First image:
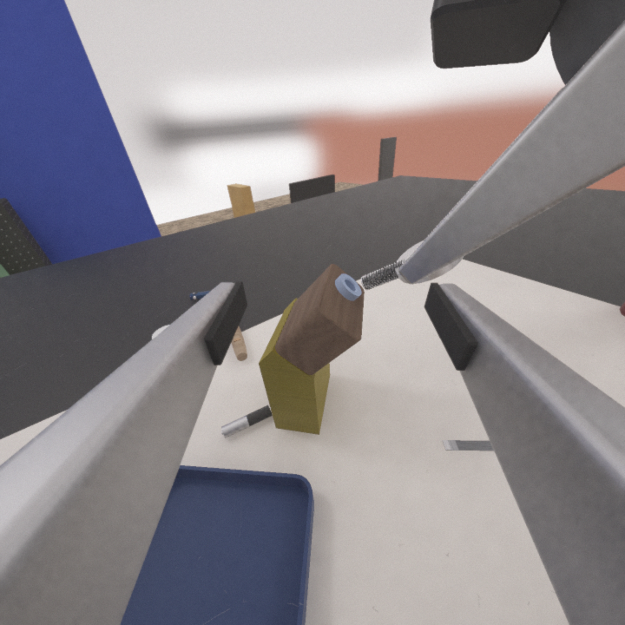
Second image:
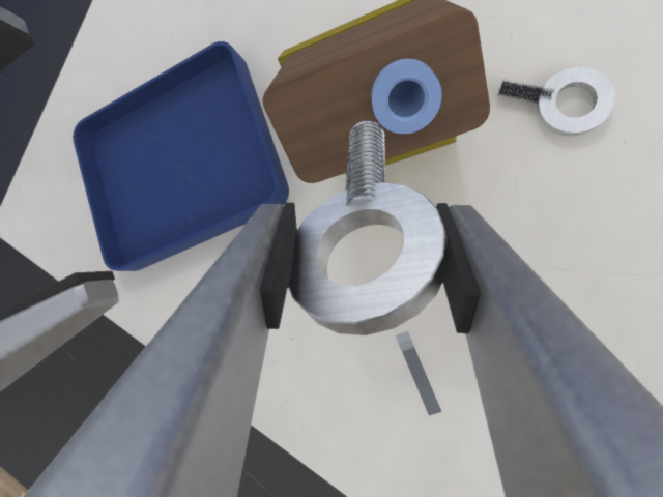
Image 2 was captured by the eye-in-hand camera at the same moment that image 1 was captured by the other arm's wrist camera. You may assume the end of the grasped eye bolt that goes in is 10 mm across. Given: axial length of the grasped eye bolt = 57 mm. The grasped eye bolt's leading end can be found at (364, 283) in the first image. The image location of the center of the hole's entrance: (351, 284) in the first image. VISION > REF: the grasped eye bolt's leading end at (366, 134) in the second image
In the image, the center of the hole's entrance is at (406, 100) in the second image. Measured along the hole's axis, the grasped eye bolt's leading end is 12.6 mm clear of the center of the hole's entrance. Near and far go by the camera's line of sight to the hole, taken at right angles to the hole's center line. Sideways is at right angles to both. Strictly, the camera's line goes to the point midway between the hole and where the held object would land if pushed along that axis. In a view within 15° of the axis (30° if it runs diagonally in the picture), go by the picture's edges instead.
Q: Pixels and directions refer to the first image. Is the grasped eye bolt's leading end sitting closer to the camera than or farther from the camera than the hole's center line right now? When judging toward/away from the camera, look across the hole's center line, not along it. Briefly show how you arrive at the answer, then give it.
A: The first image: tip at (364, 283), hole at (351, 284)
The second image: tip at (366, 134), hole at (406, 100)
Let g be the gap along the axis, d the offset away from the first image's camera, and s the offset downward in the first image
s ≈ 5.5 mm
In the first image it looks 6.7 mm out along the axis: 0.92 g + 0.4 d - 0.01 s = 6.7
In the second image it looks -13.1 mm across the axis (right is positive): 0.91 d - 0.42 s = -13.1
Solving: g = 12.5 mm, d = -11.9 mm
Answer: closer
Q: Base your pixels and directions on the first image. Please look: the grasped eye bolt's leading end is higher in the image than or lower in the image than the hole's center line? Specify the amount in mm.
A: 5.5 mm lower
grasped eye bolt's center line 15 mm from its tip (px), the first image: (386, 274)
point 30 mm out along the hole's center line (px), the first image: (383, 255)
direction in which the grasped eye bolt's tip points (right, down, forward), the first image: [-0.77, 0.29, 0.58]
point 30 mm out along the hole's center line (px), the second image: (421, 137)
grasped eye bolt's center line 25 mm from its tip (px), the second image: (364, 202)
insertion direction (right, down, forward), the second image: [0.04, -0.59, 0.80]
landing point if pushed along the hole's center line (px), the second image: (365, 120)
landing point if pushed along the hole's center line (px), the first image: (351, 295)
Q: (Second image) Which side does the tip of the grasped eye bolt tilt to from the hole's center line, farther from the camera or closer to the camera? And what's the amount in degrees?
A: 17 degrees closer
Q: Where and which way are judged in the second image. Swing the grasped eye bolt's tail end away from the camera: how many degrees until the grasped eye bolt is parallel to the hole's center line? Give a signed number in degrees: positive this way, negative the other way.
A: -17
